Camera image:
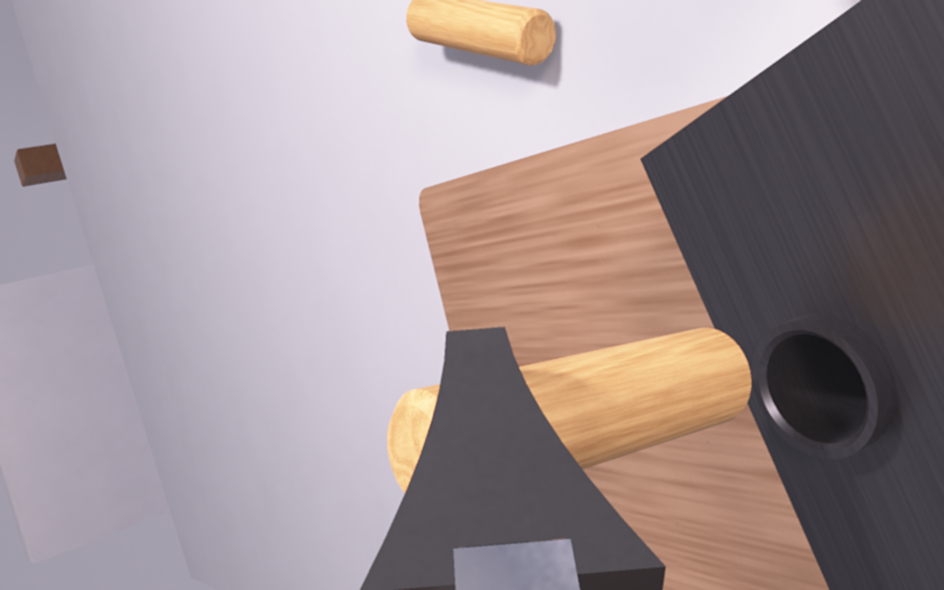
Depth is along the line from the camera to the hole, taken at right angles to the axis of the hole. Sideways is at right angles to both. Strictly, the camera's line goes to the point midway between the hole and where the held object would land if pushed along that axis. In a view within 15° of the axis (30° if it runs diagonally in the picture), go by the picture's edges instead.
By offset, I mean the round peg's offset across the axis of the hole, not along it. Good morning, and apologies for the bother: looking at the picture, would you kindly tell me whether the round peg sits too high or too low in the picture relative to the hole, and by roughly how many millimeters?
Too high, by 11 mm

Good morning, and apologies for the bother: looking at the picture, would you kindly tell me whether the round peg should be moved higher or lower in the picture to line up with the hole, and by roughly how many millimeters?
Lower, by 11 mm

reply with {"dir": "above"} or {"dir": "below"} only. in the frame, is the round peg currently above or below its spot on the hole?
{"dir": "above"}

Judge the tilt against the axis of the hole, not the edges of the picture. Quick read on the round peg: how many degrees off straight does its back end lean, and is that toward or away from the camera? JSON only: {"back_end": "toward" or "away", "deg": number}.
{"back_end": "toward", "deg": 8}

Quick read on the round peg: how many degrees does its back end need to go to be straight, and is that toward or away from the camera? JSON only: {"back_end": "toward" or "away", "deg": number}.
{"back_end": "away", "deg": 8}

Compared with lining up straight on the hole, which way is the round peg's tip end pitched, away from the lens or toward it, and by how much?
Away from the lens, 8°

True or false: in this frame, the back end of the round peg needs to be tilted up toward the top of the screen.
False

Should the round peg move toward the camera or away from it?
toward

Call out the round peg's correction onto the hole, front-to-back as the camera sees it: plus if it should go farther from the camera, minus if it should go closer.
-5 mm

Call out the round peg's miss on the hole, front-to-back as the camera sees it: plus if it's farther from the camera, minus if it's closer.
+5 mm
